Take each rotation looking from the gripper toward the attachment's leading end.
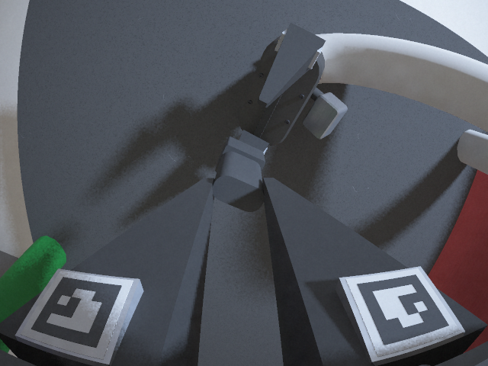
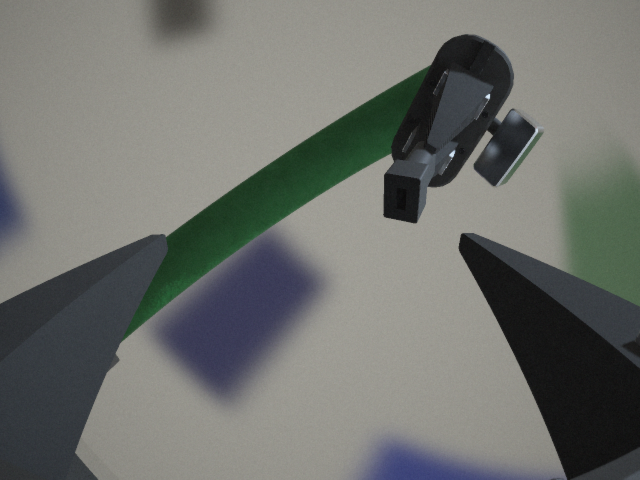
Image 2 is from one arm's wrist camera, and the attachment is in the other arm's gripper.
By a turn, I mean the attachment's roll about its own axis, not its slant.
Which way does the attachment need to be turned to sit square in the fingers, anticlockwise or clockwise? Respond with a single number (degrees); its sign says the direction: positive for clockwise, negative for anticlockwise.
-25

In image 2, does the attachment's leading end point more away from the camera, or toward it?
toward

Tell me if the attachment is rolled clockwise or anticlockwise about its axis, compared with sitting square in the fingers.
clockwise
